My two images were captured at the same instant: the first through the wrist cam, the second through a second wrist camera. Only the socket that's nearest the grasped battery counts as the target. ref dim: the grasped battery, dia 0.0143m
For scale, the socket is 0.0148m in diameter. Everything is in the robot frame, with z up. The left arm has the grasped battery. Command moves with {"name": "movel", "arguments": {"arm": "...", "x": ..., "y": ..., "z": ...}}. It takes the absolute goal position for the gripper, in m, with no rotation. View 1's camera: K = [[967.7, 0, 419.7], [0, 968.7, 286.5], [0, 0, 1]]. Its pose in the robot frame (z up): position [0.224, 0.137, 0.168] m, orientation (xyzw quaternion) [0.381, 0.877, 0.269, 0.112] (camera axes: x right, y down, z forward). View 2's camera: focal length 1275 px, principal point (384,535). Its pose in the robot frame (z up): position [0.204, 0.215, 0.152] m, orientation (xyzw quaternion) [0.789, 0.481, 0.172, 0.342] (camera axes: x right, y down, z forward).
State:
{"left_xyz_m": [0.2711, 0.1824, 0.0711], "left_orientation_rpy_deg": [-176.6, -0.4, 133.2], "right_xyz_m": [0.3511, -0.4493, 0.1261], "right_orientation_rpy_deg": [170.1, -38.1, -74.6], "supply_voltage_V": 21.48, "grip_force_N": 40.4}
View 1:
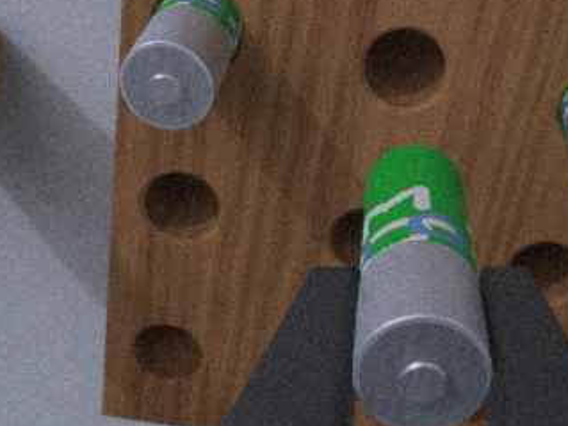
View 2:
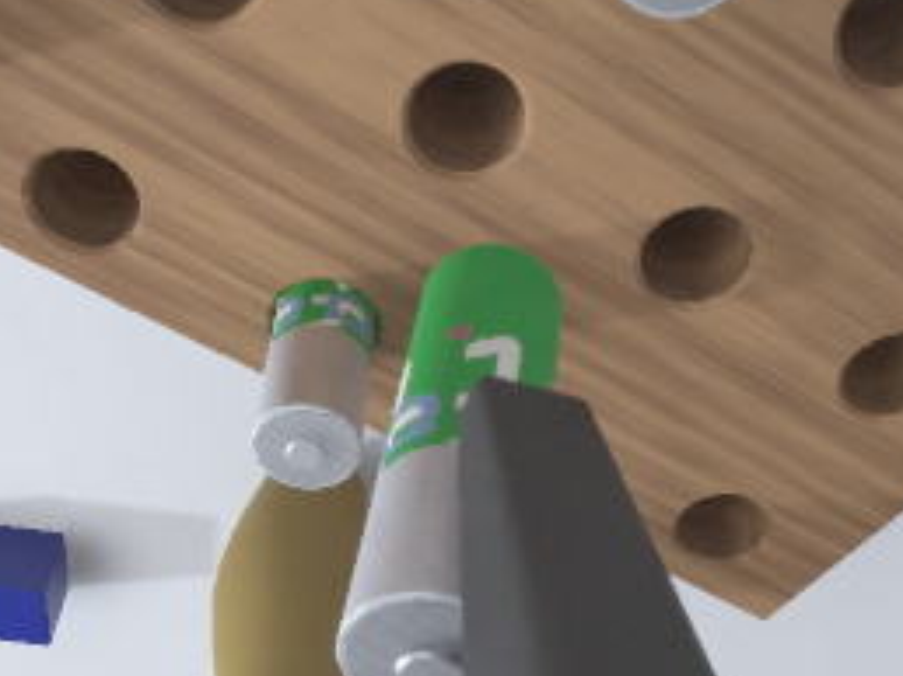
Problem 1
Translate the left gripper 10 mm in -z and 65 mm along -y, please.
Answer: {"name": "movel", "arguments": {"arm": "left", "x": 0.2711, "y": 0.1174, "z": 0.0611}}

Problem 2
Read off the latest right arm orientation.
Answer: [170.1, -38.1, -74.6]
